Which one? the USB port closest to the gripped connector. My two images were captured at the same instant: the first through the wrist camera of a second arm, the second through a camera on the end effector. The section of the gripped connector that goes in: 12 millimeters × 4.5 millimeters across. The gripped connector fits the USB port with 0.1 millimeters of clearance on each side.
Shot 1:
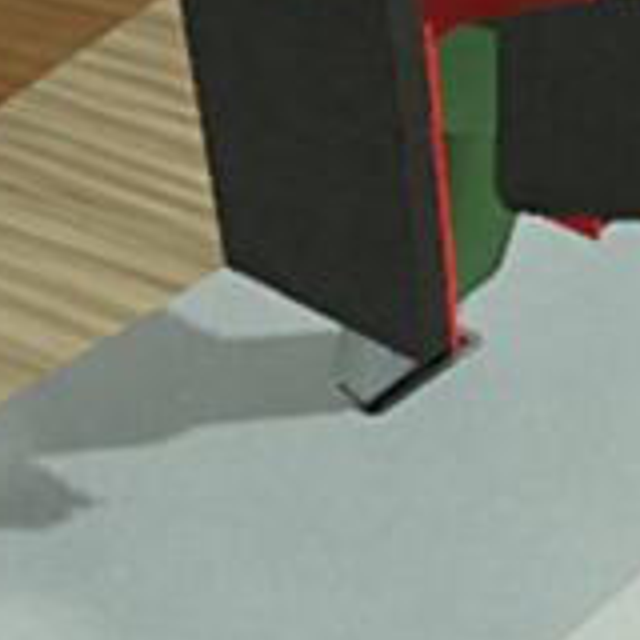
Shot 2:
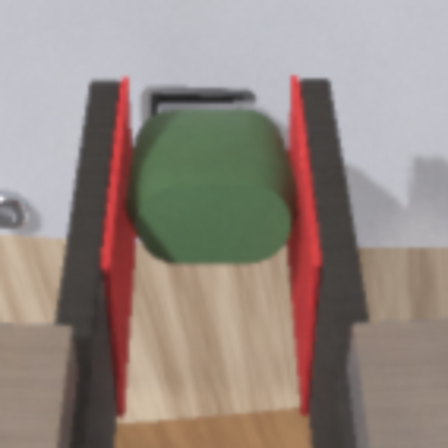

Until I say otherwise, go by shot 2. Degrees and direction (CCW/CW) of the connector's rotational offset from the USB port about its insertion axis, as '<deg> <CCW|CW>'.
3 CCW
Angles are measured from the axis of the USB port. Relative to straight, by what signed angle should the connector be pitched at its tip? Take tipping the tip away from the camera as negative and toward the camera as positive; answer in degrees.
+21°
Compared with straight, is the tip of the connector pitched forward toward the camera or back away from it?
The tip is pitched back away from the camera.
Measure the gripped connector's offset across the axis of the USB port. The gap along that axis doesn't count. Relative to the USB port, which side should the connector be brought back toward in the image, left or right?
Left
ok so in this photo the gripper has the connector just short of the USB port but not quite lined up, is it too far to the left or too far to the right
too far to the right
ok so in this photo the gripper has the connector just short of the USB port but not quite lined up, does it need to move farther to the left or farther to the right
farther to the left
